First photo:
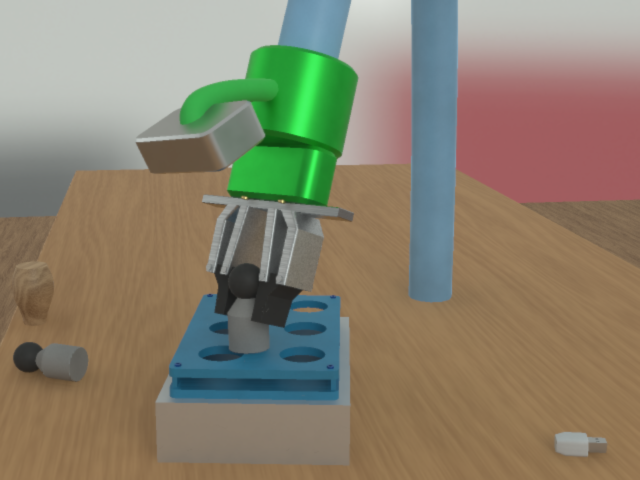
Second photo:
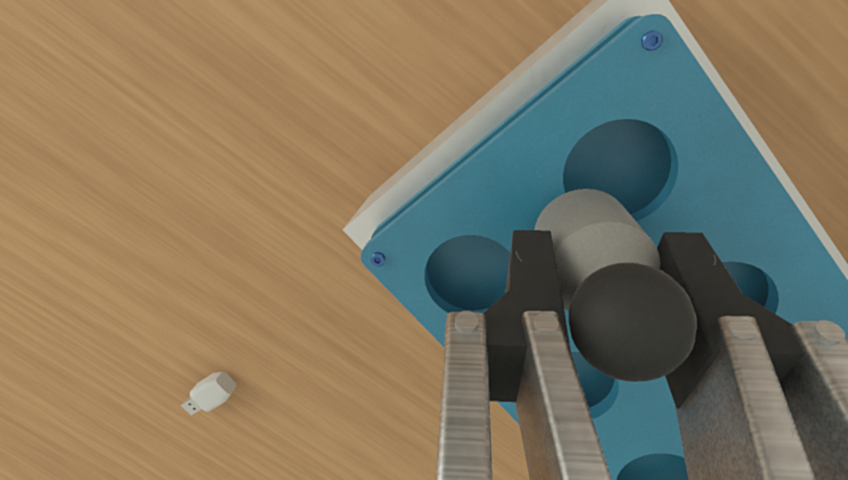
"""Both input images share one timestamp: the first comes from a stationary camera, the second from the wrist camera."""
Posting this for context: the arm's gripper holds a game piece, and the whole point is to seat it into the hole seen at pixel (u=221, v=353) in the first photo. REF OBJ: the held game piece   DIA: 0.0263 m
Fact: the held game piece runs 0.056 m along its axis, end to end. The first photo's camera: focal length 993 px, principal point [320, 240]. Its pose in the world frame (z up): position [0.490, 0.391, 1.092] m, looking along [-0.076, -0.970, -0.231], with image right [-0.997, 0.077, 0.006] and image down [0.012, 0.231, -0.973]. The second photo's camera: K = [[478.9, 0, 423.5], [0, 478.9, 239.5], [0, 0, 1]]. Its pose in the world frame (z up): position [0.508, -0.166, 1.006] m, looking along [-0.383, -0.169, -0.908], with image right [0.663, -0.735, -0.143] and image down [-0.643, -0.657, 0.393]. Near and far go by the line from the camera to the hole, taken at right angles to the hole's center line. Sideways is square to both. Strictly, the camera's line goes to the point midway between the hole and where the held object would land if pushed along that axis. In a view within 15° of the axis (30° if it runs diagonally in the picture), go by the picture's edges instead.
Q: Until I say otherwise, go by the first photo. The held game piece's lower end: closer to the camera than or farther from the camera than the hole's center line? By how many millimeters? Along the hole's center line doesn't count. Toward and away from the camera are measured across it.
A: Farther, 5.2 mm
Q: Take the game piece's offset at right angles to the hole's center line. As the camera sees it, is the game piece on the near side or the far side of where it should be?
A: the far side
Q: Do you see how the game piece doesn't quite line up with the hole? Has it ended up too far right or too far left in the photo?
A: It's ended up too far right.
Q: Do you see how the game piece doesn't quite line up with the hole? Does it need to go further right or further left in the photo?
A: It needs to go further left.
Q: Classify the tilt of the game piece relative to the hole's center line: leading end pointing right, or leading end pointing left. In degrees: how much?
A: Right, 1.6°
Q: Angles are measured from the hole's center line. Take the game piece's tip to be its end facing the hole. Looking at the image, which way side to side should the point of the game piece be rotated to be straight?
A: Left
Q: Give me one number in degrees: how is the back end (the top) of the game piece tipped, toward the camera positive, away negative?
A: -3.8°
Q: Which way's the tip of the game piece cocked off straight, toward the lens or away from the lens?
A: Toward
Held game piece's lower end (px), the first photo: [249, 348]
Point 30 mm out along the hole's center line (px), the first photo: [220, 308]
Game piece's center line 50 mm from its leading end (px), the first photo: [246, 272]
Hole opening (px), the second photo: [619, 174]
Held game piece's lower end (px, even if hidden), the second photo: [580, 232]
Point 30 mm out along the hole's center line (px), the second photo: [651, 212]
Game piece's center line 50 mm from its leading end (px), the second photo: [638, 338]
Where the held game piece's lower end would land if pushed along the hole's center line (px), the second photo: [580, 231]
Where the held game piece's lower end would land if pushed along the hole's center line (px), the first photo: [249, 349]
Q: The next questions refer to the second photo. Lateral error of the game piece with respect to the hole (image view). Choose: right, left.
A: Left
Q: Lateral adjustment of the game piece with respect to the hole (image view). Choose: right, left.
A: Right
